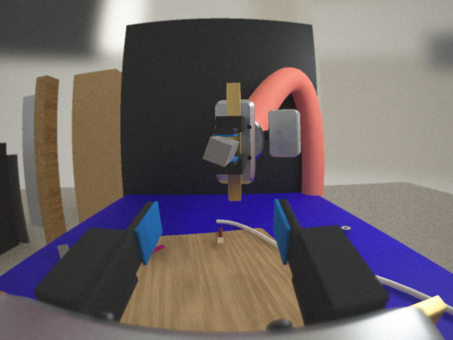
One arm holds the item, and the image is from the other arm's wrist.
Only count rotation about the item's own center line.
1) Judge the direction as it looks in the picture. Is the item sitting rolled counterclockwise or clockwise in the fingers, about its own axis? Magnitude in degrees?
20° clockwise
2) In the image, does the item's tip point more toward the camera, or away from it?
toward
